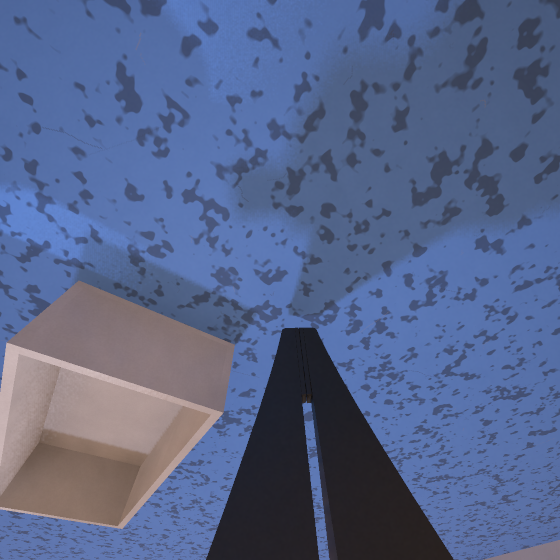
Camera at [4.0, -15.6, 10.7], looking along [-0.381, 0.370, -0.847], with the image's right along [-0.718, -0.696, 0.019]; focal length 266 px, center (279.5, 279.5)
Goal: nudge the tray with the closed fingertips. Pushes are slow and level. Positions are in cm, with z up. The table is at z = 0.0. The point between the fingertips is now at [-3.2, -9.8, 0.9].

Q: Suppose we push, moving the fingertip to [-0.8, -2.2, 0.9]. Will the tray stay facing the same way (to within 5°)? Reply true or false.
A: true

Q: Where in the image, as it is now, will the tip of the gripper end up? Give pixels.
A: [173, 383]

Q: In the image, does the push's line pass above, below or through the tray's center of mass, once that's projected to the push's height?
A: Through it

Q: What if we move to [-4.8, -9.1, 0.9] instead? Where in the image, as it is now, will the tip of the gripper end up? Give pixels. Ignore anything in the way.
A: [311, 353]
